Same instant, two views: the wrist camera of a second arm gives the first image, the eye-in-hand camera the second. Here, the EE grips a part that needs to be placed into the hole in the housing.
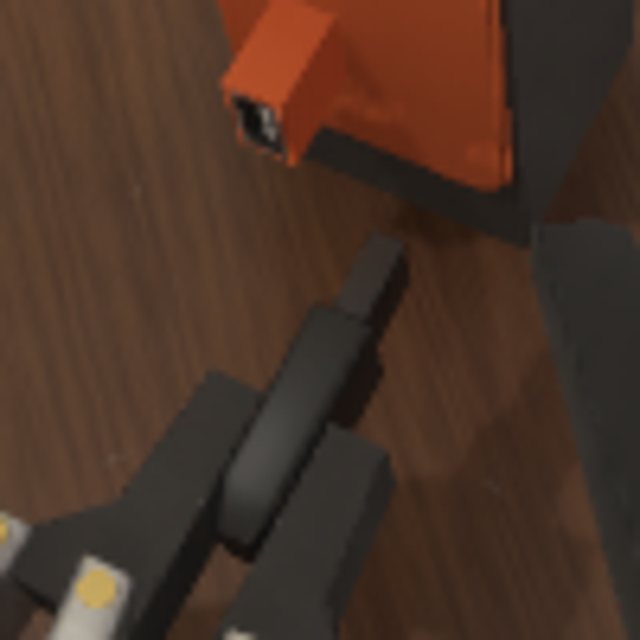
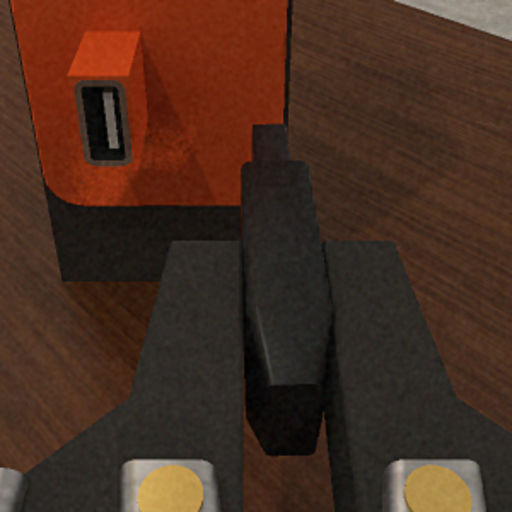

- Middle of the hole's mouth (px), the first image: (259, 125)
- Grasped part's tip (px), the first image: (393, 255)
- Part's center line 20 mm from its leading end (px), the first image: (321, 392)
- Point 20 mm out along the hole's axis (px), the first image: (183, 252)
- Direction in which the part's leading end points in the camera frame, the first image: [0.41, -0.75, 0.52]
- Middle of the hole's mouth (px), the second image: (104, 124)
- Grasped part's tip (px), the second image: (268, 160)
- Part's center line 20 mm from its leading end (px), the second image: (277, 258)
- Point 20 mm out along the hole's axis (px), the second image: (79, 208)
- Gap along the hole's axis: 9 mm
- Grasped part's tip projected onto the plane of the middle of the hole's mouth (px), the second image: (266, 126)
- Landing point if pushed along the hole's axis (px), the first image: (424, 197)
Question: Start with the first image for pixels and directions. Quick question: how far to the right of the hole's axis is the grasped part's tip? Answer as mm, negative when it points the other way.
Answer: 23
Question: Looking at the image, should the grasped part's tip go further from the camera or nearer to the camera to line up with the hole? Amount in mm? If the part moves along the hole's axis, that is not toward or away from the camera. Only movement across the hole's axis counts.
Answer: 7 mm further
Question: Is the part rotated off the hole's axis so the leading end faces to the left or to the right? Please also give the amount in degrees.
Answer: 1° left
